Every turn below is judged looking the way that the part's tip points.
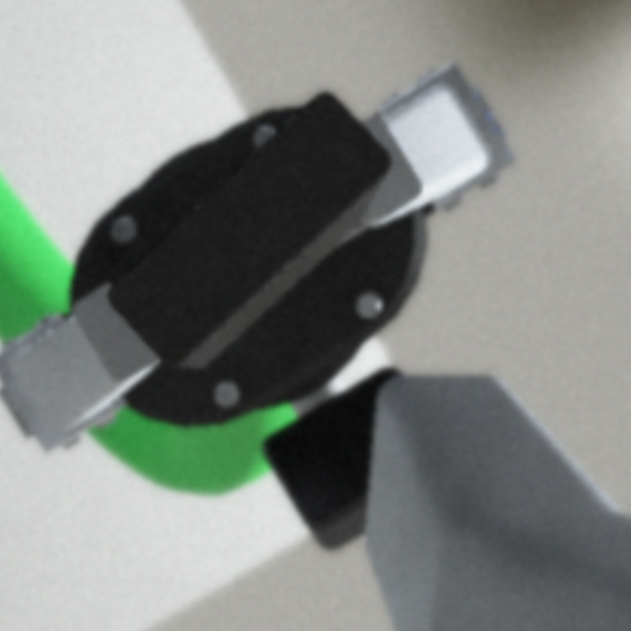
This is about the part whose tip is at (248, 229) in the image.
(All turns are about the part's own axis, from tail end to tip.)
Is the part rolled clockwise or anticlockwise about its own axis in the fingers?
Clockwise
